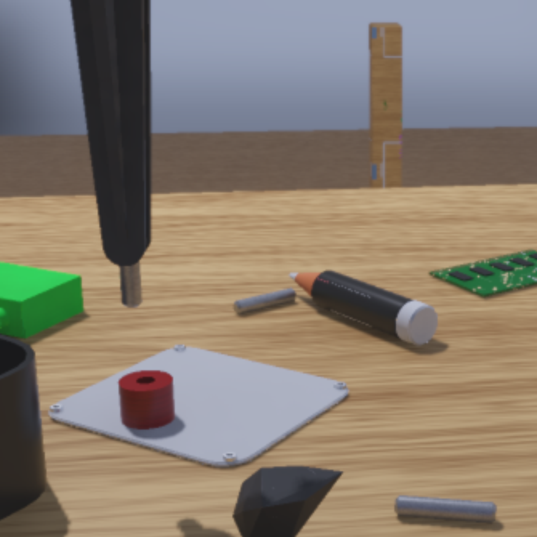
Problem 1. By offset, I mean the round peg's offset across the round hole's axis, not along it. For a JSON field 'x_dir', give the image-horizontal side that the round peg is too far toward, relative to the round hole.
left
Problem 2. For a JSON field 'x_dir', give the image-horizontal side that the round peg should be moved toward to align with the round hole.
right
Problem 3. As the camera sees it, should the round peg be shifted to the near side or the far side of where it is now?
the far side
